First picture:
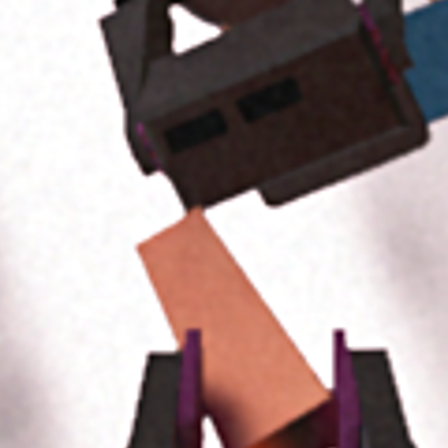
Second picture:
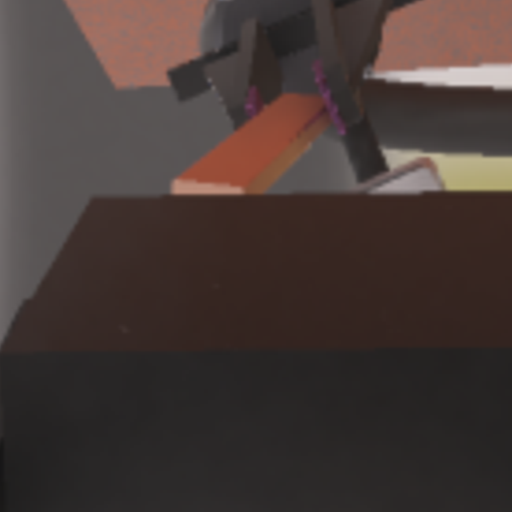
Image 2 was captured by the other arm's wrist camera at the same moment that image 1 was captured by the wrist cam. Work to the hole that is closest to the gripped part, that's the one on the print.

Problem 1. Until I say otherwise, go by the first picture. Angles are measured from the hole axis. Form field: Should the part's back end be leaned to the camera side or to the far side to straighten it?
The back end should be leaned 8.5° to the far side.
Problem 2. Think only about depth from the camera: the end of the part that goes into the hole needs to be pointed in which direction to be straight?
Toward the camera
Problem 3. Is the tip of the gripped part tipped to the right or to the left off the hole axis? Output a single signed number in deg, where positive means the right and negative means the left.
-12.9
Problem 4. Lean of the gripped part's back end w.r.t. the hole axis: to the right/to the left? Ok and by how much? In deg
Right, 12.9°
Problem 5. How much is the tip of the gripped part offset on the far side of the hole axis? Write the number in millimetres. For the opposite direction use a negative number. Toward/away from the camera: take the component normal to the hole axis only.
1
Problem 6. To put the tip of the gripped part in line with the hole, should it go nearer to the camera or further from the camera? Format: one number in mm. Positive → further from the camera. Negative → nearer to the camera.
-1
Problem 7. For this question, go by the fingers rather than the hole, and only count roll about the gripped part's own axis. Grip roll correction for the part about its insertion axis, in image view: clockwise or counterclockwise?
clockwise
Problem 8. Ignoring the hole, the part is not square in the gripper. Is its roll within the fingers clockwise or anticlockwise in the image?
Anticlockwise
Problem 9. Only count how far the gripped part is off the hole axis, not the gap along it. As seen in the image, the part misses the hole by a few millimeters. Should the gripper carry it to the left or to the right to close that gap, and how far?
To the right, 1 mm
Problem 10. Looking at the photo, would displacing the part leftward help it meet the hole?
No
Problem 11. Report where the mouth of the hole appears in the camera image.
[195, 131]
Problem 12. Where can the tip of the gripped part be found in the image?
[173, 239]
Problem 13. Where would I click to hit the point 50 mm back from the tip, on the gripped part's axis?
[240, 358]
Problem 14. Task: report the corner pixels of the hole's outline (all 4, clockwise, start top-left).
[160, 131], [218, 106], [230, 131], [172, 156]
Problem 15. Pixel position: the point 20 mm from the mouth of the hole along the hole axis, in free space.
[191, 163]
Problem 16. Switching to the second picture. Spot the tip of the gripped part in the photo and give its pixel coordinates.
[206, 198]
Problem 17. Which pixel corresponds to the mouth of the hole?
[184, 330]
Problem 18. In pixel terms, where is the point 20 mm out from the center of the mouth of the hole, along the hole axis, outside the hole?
[198, 273]
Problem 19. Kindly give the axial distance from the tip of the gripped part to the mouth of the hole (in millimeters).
55 mm
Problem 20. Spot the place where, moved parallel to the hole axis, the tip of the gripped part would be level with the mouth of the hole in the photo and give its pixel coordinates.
[172, 328]
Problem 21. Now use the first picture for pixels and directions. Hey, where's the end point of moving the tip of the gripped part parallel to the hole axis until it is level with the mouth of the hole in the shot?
[189, 135]
